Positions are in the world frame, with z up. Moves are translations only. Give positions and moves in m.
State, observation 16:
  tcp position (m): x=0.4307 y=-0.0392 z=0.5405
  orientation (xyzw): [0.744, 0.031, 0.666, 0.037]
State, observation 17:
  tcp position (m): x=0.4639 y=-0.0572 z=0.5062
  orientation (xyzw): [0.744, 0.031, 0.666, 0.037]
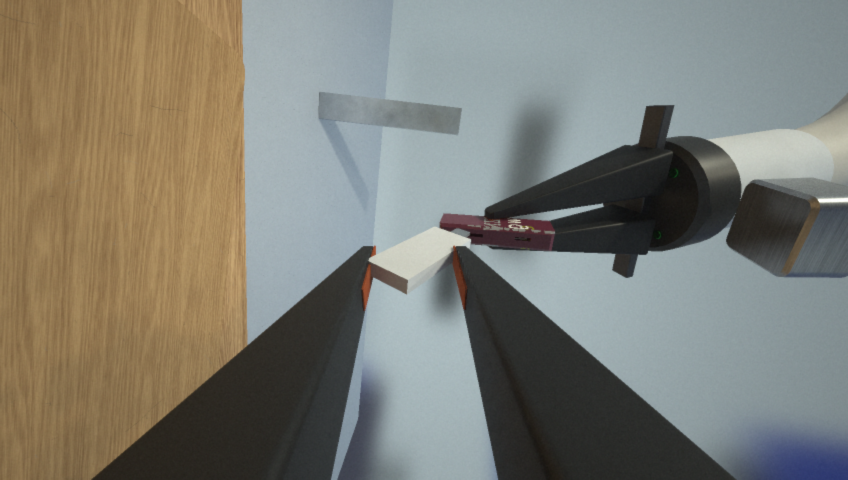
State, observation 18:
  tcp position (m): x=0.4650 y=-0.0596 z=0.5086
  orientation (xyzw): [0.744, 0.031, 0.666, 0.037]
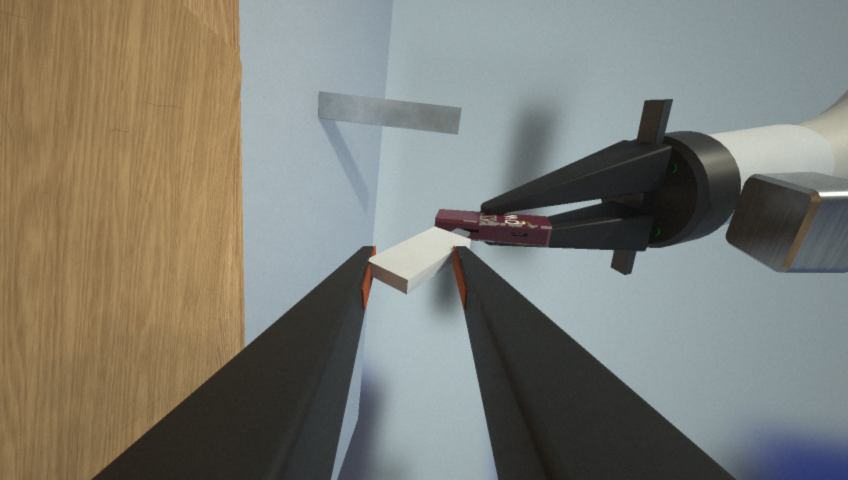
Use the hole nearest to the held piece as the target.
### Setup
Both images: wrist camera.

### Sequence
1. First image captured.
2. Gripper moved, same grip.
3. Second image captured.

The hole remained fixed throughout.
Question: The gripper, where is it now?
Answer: x=0.4650 y=-0.0596 z=0.5086

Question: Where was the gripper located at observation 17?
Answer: x=0.4639 y=-0.0572 z=0.5062

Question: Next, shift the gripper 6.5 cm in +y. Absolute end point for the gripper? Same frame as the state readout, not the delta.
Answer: x=0.4650 y=0.0054 z=0.5086
